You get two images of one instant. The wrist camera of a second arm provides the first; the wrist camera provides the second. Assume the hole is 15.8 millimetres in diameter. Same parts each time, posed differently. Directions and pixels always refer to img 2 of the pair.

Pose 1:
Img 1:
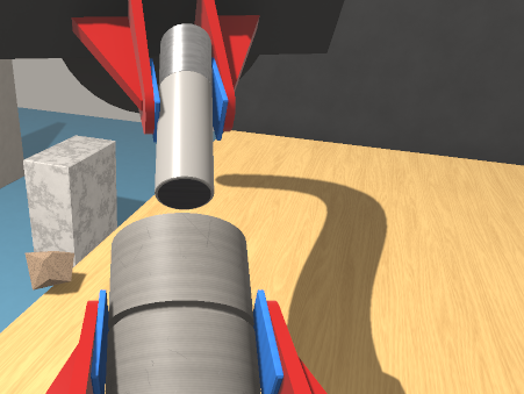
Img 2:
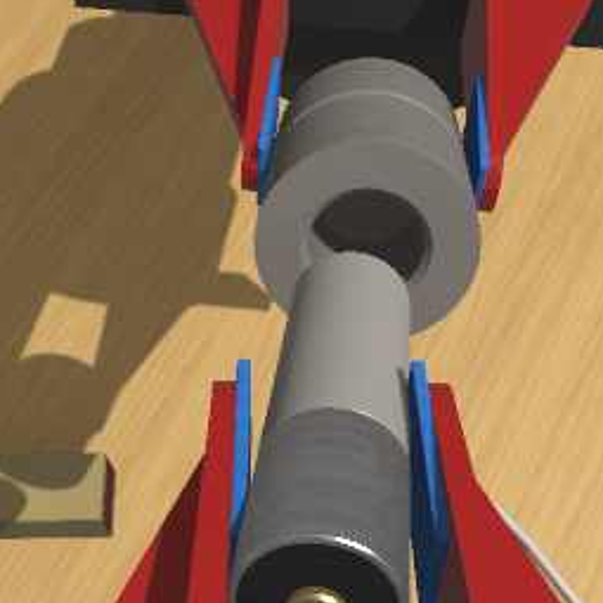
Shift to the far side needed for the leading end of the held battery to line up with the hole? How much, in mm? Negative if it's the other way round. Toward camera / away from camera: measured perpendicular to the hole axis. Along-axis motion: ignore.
0

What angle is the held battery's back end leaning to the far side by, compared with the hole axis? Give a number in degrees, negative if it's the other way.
-1.8

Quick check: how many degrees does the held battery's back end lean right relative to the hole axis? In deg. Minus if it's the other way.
-1.9
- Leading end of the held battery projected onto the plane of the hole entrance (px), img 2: [352, 248]

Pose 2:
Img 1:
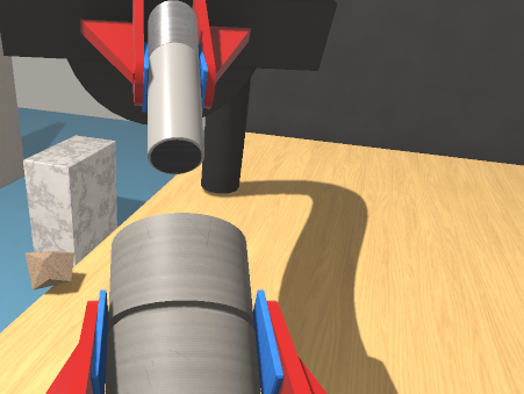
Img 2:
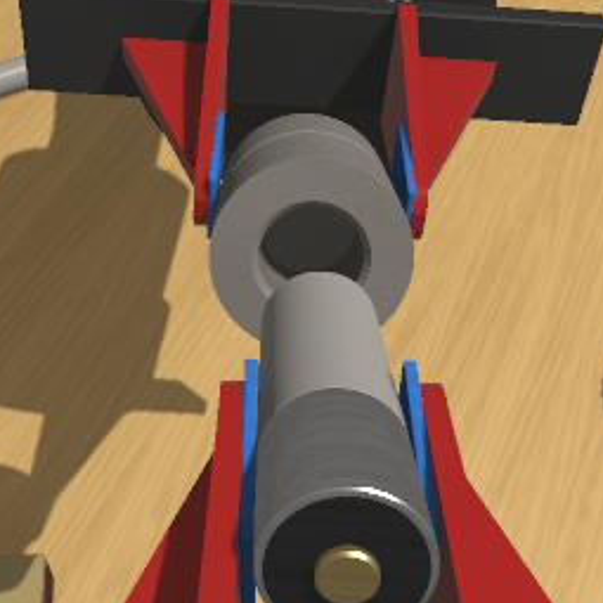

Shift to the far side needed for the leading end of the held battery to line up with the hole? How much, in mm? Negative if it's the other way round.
0

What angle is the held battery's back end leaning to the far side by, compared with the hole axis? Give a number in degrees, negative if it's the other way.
0.0

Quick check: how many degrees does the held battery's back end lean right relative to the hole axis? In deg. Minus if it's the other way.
0.0
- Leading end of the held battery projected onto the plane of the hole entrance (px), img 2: [311, 259]

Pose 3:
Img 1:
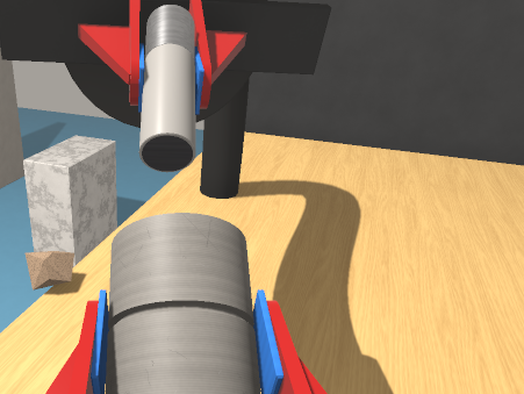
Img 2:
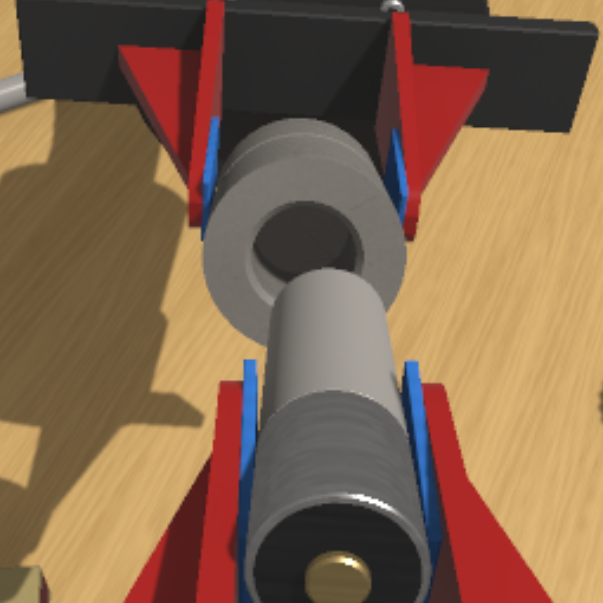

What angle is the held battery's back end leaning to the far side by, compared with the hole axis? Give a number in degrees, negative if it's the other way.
2.1

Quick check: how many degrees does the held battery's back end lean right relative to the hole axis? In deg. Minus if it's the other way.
-2.4
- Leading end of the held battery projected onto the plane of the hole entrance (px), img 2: [318, 259]

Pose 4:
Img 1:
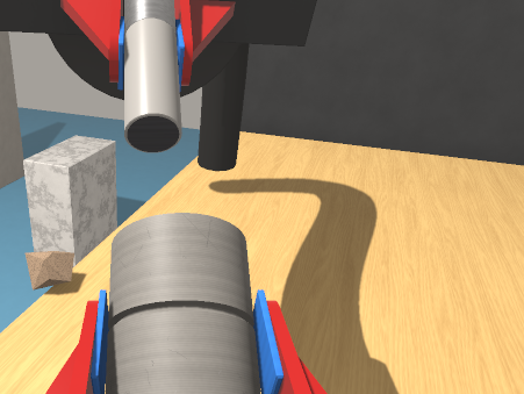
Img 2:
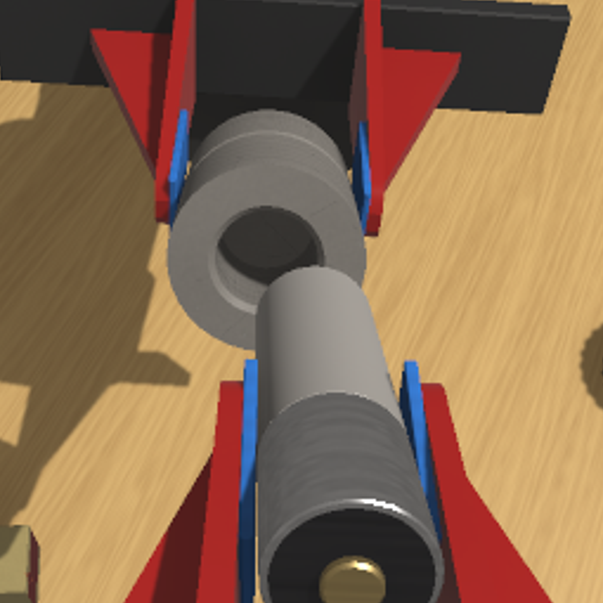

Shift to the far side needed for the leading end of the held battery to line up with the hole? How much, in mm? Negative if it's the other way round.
3

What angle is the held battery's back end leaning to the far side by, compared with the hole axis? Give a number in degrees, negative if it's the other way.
-0.7

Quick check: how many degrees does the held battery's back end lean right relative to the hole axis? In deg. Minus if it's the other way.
1.3
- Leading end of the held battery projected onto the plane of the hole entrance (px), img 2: [306, 239]

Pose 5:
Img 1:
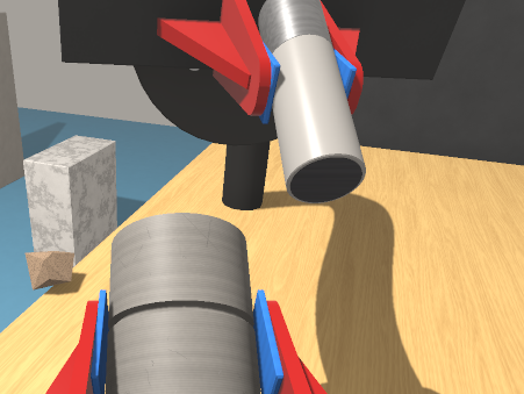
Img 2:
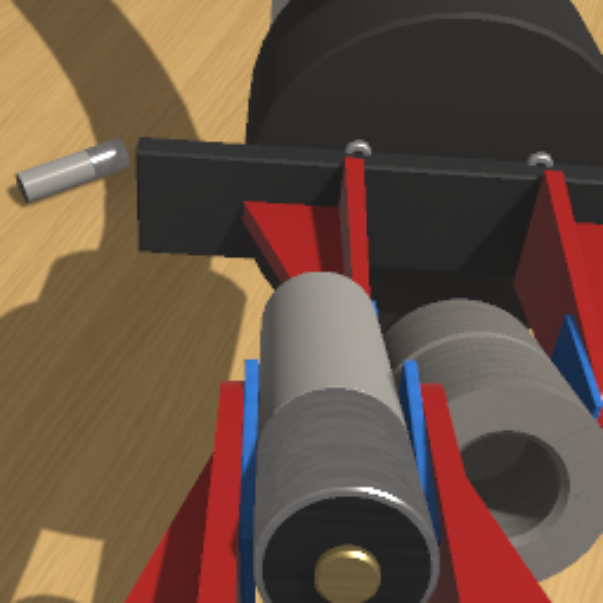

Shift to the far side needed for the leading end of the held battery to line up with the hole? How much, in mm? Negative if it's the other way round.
31

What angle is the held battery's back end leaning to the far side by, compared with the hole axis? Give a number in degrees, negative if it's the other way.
2.7

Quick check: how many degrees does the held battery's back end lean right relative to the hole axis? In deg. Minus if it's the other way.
-1.0
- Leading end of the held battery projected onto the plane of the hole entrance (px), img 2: [318, 319]

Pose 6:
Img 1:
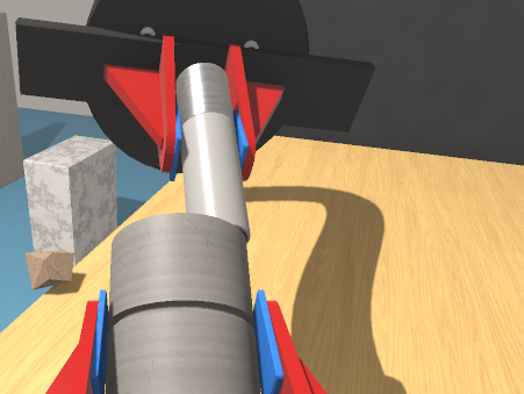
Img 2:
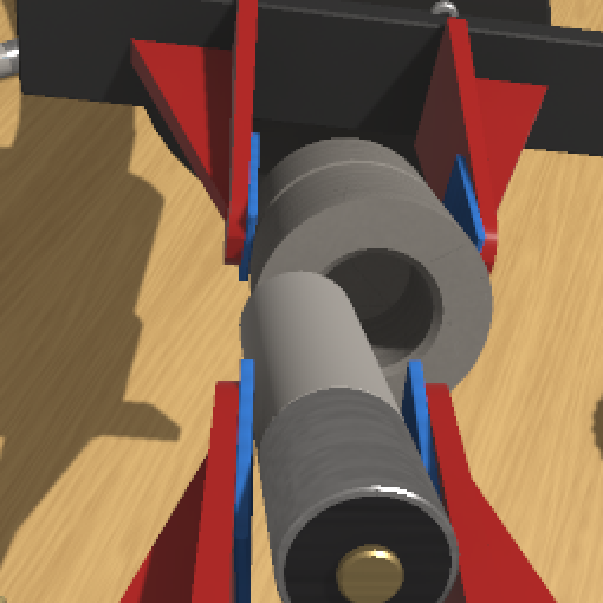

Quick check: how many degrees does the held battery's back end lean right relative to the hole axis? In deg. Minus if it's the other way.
2.3
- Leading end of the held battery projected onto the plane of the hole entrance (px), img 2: [295, 317]
